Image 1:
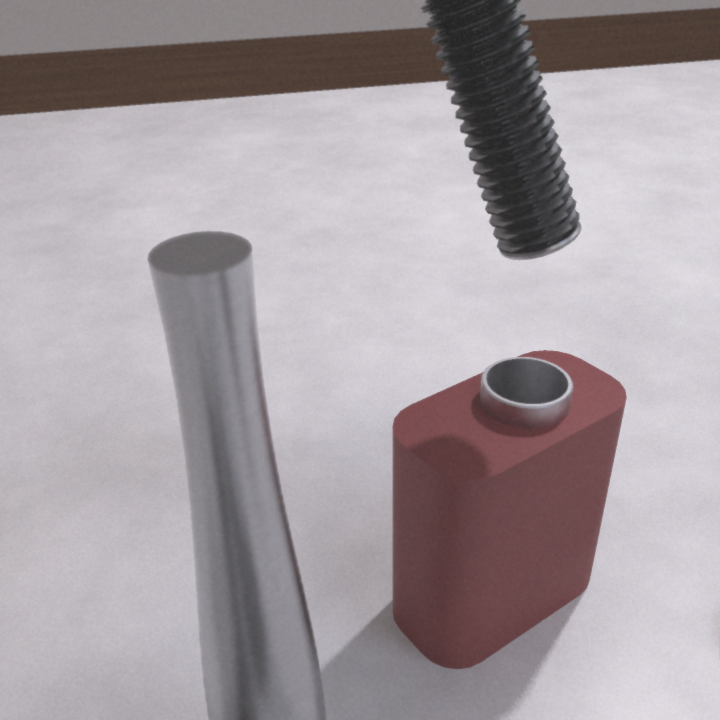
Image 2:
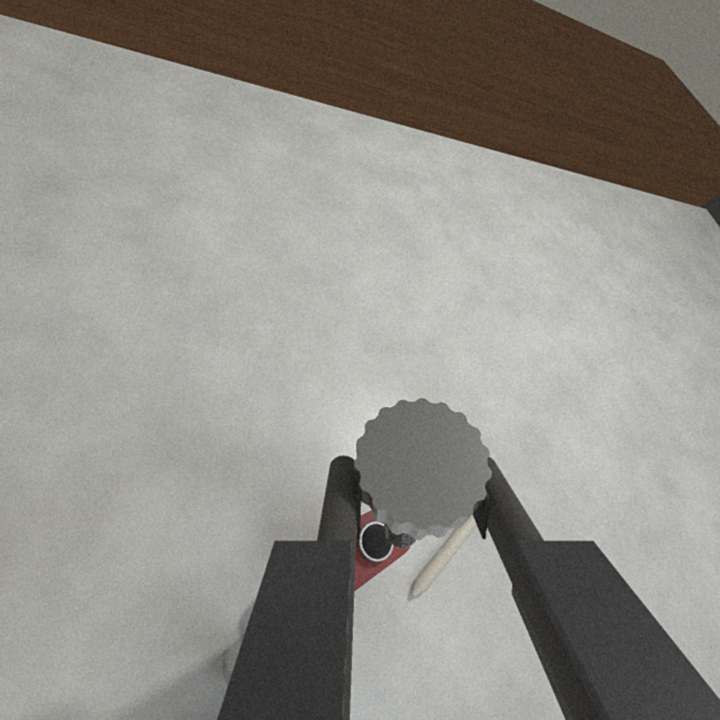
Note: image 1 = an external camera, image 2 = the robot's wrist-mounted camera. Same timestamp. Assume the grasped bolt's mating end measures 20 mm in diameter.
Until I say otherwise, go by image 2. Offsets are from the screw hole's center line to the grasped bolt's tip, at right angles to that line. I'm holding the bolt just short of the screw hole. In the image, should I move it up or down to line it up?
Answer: down
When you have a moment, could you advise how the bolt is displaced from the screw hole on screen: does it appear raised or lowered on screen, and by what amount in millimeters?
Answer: Raised, 1.7 mm
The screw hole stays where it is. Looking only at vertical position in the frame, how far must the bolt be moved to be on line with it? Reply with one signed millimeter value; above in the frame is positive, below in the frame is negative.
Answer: -1.7 mm
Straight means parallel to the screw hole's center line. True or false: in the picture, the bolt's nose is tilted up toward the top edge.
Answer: False
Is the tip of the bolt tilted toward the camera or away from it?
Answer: away
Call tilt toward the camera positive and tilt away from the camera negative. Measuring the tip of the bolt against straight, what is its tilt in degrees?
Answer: -18°
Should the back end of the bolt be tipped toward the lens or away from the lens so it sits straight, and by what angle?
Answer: Away from the lens, 18°
